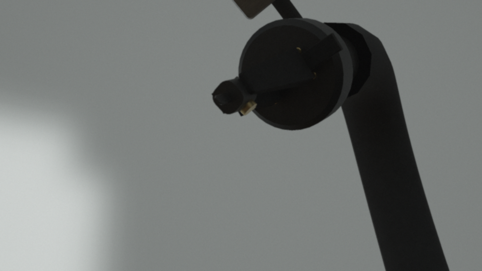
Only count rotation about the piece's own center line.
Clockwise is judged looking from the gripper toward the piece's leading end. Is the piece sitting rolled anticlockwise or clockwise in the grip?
clockwise
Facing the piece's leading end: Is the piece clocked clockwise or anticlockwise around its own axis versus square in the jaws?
anticlockwise
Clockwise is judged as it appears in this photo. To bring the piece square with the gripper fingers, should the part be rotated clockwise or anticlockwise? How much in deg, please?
clockwise, 13 degrees
